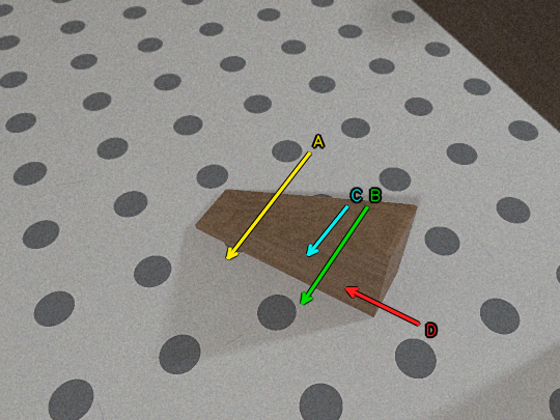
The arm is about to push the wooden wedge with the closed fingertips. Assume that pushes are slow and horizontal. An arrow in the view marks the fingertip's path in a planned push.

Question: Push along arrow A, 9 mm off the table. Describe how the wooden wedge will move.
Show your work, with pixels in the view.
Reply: The push goes from (309, 153) to (228, 257).
In the view, it goes mostly down.
The center of mass is at (320, 242). Projected to the push's height, it's at (320, 250).
The push's line passes left of the center of mass.
Pushing down, left of the center of mass, turns it counterclockwise.
Answer: It slides, and turns counterclockwise by about 40° (seen from above).
